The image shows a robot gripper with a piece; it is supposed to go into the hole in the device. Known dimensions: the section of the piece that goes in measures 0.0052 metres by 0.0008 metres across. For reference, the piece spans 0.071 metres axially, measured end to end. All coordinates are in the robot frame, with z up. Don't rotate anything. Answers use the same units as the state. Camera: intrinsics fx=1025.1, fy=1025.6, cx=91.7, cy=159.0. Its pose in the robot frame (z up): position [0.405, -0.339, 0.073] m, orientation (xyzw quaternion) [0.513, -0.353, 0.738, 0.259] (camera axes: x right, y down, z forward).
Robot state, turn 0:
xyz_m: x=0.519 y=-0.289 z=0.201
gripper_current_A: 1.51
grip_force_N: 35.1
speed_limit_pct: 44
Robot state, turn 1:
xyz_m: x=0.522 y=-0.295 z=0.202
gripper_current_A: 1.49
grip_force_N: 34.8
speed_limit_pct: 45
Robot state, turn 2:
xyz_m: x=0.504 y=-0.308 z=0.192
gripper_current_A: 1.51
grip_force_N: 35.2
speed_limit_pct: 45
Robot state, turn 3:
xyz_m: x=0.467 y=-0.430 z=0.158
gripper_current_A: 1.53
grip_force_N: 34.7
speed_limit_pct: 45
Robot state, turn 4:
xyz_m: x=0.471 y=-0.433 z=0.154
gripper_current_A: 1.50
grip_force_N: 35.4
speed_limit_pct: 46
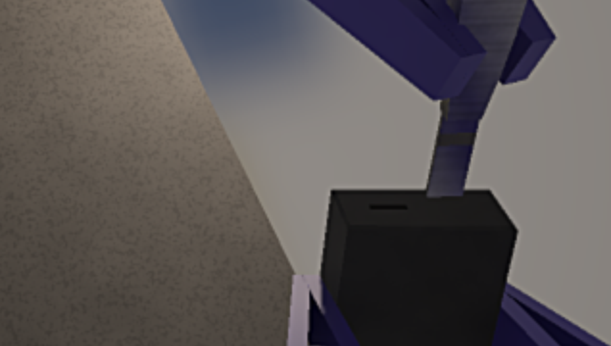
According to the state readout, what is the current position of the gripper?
x=0.471 y=-0.433 z=0.154

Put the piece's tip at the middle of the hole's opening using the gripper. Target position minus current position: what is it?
x=0.007 y=-0.012 z=-0.001

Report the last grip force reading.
35.4 N

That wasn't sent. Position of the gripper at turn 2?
x=0.504 y=-0.308 z=0.192
